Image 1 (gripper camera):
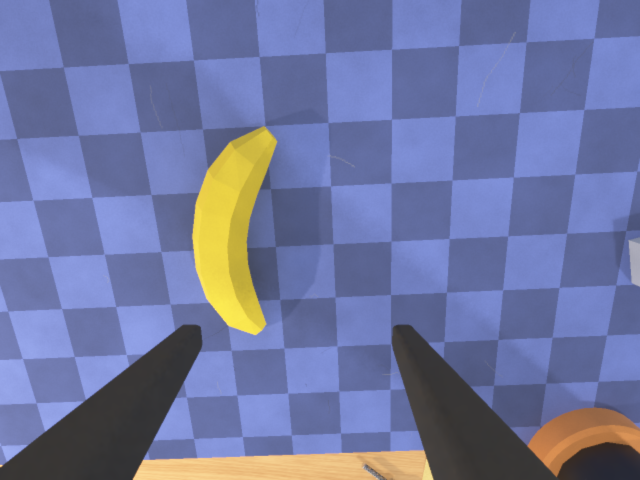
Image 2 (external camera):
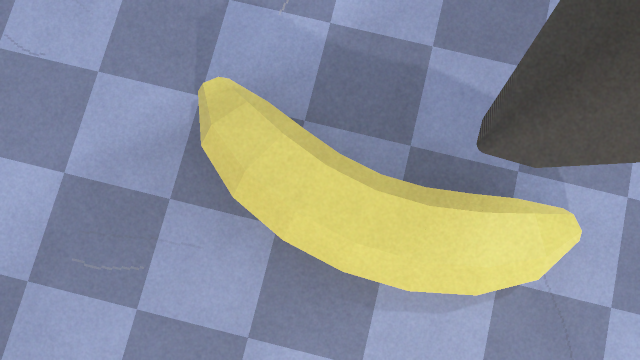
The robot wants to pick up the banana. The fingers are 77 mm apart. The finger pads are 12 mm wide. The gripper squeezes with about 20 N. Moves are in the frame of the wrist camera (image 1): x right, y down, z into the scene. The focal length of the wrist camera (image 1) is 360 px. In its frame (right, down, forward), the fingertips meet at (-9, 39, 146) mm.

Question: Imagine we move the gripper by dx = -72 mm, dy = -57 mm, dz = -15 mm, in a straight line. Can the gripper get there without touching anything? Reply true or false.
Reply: true

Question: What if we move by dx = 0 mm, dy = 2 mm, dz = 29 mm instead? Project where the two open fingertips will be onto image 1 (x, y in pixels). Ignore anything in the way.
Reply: (221, 323) and (380, 323)

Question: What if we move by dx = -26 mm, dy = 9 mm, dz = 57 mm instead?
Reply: (189, 324) and (326, 324)

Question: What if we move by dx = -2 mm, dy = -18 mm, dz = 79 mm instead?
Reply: (240, 273) and (364, 273)

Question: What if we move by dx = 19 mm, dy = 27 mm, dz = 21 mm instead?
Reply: (258, 382) and (425, 382)
